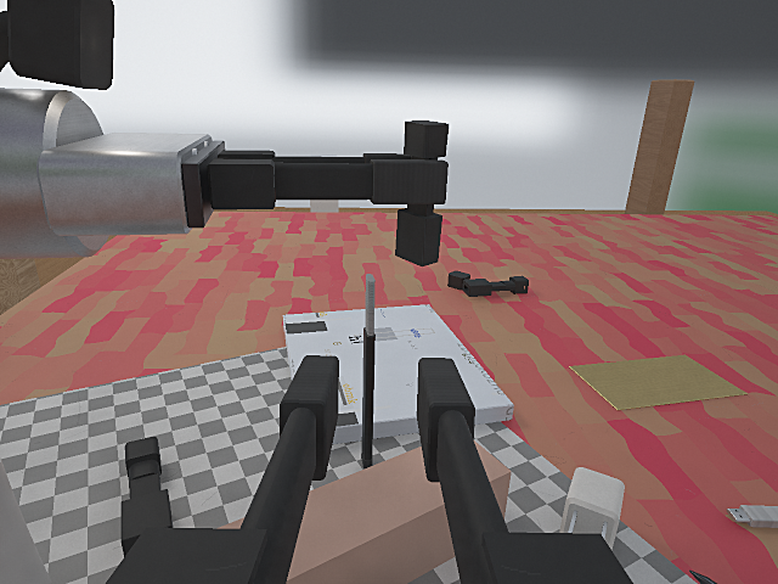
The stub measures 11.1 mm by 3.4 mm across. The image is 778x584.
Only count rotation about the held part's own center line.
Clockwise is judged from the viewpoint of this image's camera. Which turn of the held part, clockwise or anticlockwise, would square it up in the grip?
Clockwise
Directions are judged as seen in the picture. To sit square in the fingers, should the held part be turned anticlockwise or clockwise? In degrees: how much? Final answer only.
32 degrees clockwise
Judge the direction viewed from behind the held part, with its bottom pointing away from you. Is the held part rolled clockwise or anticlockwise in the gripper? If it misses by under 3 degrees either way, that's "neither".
Anticlockwise
